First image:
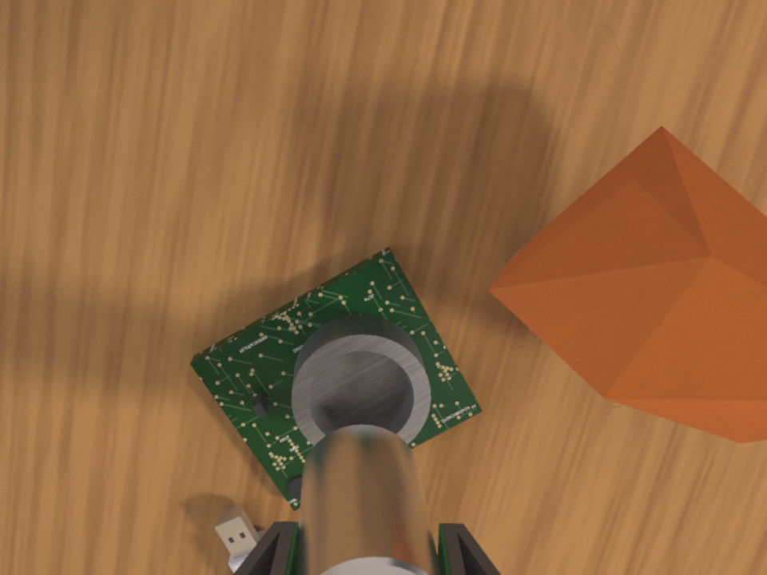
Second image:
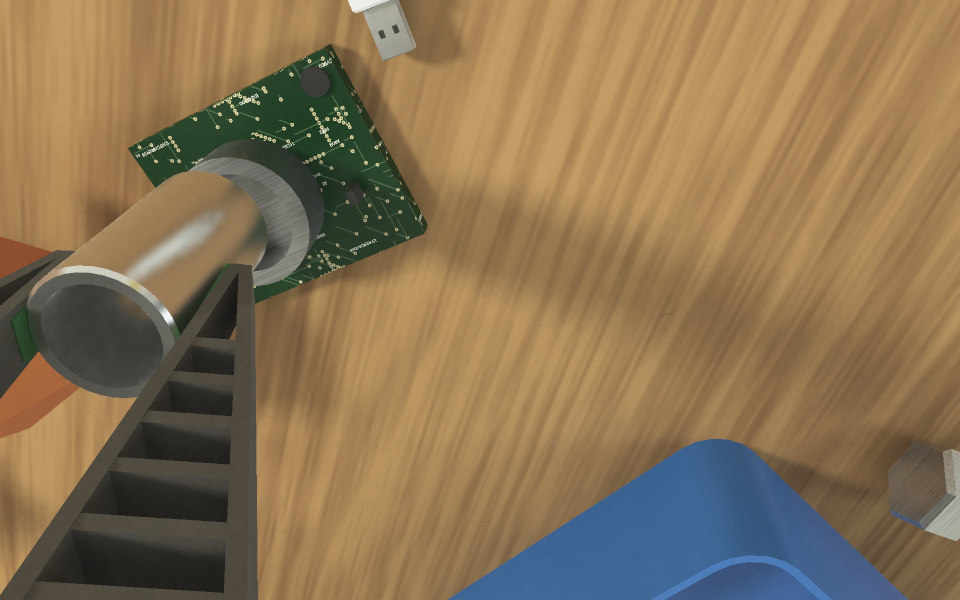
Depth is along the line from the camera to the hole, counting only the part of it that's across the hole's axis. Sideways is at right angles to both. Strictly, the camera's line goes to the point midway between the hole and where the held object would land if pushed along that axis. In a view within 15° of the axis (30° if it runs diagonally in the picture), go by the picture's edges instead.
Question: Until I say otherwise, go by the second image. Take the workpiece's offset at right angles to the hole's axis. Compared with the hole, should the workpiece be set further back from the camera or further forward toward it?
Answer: Further back

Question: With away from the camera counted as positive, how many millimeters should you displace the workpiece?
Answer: 7.3 mm
